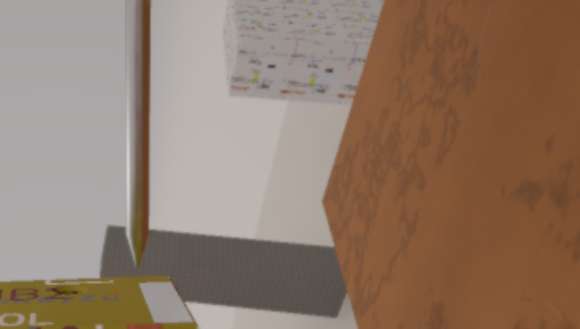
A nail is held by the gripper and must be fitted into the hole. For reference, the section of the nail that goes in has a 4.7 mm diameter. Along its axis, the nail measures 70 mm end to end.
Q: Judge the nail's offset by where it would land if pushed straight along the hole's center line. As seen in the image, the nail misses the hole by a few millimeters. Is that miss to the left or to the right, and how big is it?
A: To the right, 13.7 mm
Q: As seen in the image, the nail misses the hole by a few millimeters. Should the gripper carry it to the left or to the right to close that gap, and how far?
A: To the left, 13.7 mm
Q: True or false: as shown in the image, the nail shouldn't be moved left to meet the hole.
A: False
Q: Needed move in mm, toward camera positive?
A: 11.9 mm
